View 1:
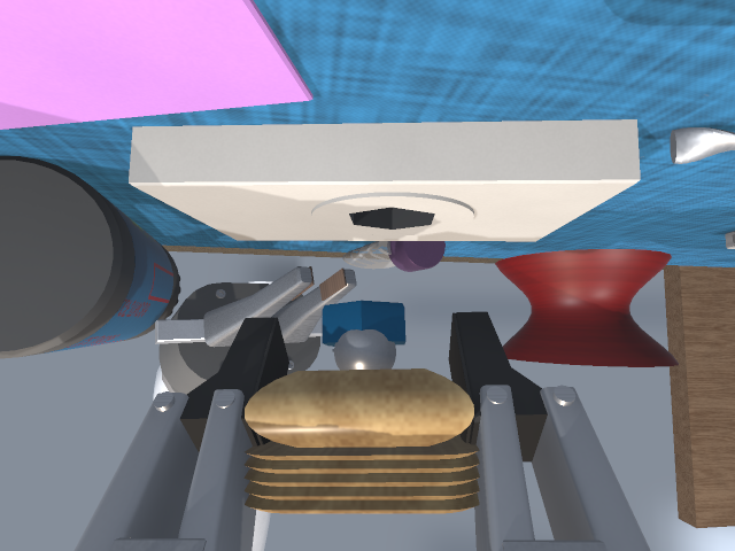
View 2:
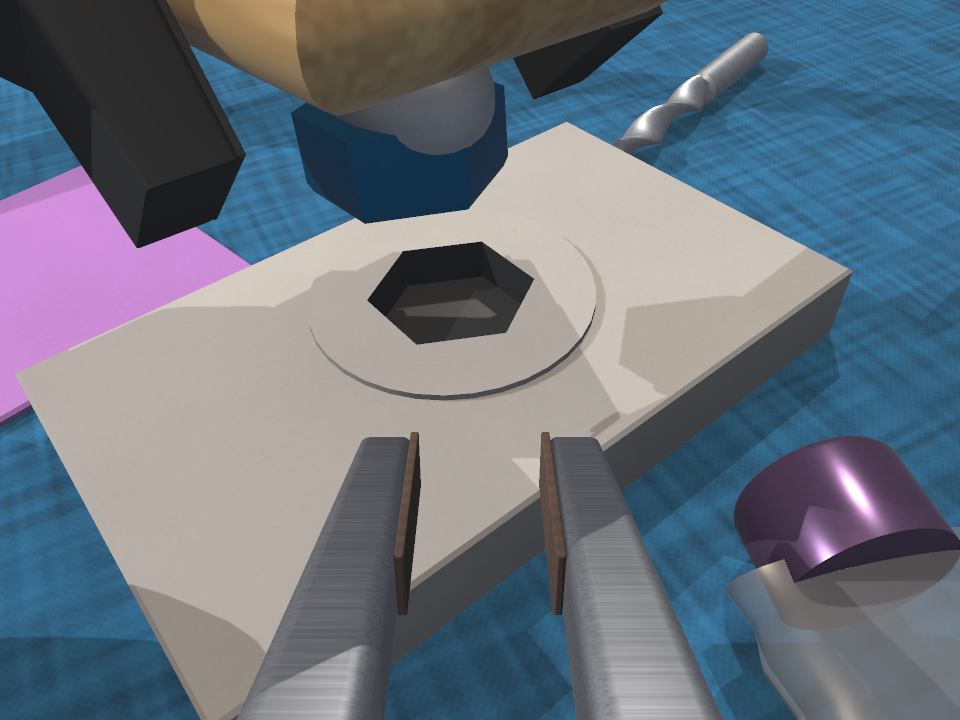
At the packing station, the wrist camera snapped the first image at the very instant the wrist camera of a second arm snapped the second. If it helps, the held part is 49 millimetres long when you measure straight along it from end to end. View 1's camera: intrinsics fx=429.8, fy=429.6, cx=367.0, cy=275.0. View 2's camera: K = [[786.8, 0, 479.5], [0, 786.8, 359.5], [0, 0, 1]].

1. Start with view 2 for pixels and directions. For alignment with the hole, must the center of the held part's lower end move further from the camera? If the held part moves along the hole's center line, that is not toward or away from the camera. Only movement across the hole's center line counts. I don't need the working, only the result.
yes

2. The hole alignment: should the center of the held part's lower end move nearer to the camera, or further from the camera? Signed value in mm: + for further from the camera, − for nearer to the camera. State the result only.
+7.5

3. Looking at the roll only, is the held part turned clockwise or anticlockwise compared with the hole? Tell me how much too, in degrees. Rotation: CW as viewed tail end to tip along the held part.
0°

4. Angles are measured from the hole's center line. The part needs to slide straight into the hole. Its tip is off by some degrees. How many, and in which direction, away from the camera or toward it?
7 degrees, toward the camera.

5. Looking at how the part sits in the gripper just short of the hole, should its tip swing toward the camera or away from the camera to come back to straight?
Its tip should swing 7° away from the camera.

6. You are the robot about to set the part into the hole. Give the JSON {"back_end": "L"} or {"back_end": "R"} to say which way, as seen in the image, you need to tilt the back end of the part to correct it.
{"back_end": "R"}

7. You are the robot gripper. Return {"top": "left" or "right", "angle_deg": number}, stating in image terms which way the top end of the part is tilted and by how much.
{"top": "left", "angle_deg": 2}
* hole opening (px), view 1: [391, 219]
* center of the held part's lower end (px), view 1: [364, 307]
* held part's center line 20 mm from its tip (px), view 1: [365, 375]
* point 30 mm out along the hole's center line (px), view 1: [390, 320]
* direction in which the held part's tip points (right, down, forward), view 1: [-0.02, -0.97, 0.22]
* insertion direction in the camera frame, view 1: [0.02, -0.99, 0.11]
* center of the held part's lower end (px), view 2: [409, 178]
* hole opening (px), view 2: [451, 289]
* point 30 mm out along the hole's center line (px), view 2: [438, 123]
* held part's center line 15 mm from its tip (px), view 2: [394, 66]
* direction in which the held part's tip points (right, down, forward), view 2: [0.08, 0.78, 0.62]
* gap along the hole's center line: 26.2 mm
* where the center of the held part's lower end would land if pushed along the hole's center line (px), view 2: [425, 321]
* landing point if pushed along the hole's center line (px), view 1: [366, 222]
